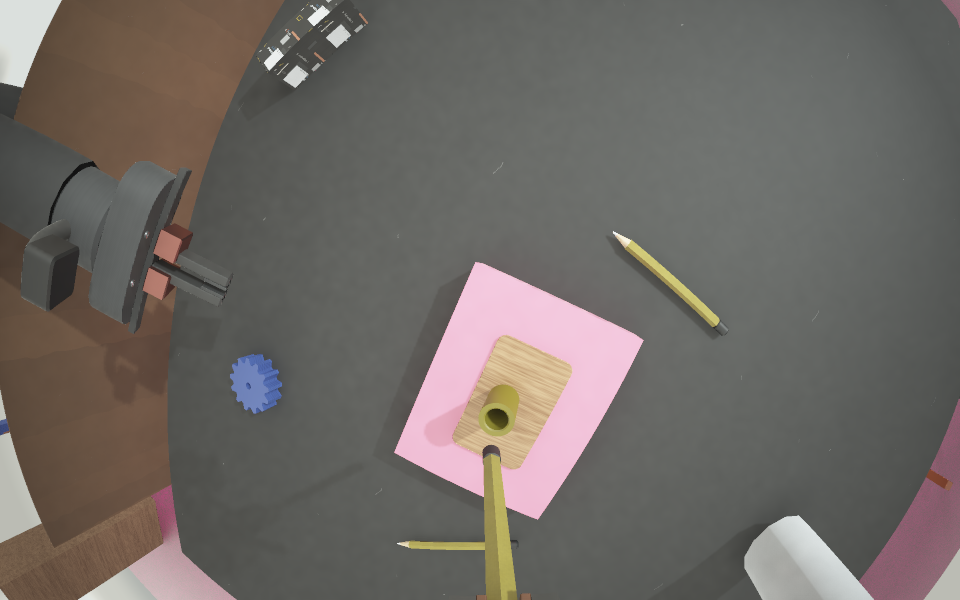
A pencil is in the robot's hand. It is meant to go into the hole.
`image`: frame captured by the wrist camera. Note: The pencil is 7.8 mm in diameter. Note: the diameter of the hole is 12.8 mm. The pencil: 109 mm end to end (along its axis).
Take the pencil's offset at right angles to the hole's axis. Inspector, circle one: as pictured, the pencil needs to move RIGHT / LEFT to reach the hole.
Left
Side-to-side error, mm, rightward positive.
2.5 mm
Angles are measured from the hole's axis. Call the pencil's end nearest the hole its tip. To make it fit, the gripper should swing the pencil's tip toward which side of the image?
Right
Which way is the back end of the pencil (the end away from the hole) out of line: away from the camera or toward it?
Toward it
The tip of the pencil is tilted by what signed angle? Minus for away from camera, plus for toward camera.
-7°
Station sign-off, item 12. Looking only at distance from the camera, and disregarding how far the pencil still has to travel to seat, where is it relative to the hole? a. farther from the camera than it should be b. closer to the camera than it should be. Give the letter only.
b
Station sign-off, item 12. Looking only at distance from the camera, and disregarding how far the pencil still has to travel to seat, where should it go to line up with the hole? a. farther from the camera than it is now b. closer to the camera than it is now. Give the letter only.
a
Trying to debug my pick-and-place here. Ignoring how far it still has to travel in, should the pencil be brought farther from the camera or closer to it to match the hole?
Farther
